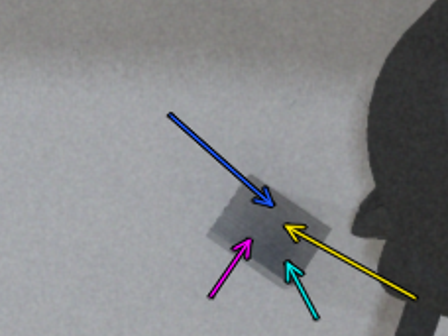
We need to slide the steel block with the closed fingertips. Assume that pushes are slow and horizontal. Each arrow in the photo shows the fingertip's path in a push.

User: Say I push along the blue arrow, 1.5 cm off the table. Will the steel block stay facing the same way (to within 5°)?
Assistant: No.
